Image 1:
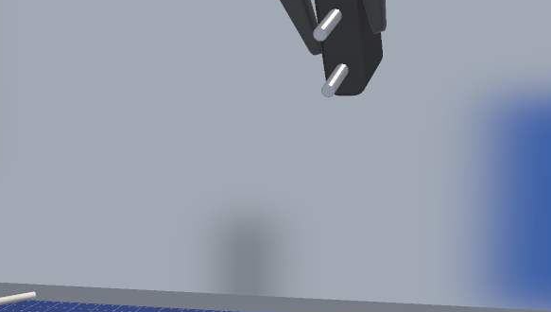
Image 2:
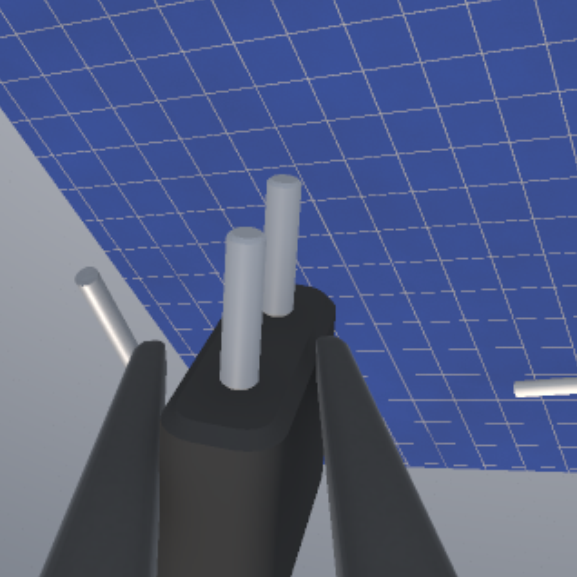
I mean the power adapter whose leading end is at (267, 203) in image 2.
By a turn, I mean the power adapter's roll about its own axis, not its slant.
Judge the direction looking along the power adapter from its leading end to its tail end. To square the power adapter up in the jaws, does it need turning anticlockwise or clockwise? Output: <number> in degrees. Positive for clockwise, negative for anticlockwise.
-15
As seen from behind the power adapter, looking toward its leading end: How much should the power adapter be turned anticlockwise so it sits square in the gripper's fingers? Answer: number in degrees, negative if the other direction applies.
-15
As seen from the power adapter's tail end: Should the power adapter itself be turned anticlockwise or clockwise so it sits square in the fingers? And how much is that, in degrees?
15 degrees clockwise
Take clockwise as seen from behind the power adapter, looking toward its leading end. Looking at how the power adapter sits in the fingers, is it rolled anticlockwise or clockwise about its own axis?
anticlockwise
